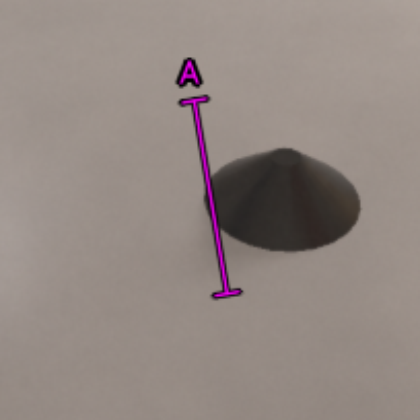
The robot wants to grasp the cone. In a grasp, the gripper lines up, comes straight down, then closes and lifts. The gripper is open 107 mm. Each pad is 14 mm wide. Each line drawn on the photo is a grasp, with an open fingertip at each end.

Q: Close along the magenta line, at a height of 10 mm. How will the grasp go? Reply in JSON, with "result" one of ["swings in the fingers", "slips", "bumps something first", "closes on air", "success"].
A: {"result": "closes on air"}
